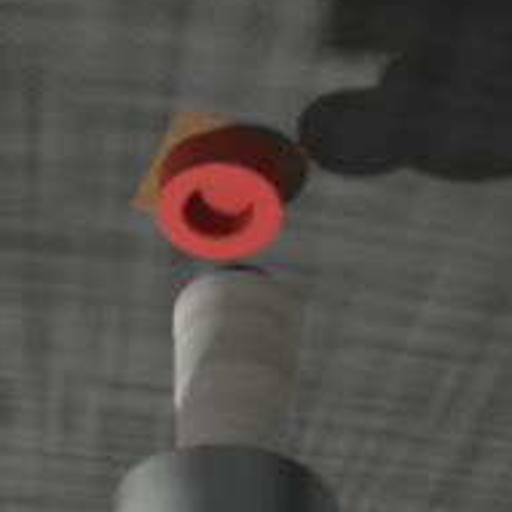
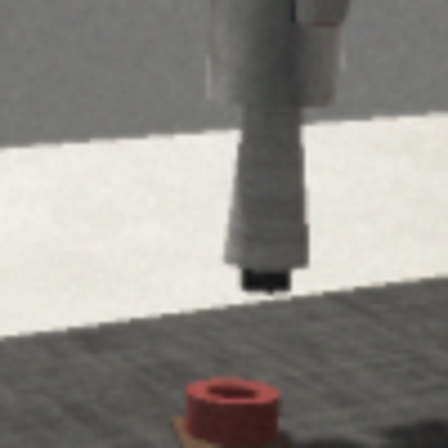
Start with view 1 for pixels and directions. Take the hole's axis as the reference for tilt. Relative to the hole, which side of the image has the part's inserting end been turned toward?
Right

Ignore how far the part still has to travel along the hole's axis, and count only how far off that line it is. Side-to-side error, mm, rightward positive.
3.6 mm

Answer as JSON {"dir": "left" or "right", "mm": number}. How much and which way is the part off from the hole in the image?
{"dir": "right", "mm": 3.6}

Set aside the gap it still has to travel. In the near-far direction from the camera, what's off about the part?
It's too near the camera.

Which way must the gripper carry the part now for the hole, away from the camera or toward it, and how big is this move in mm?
Away from the camera, 4.0 mm.
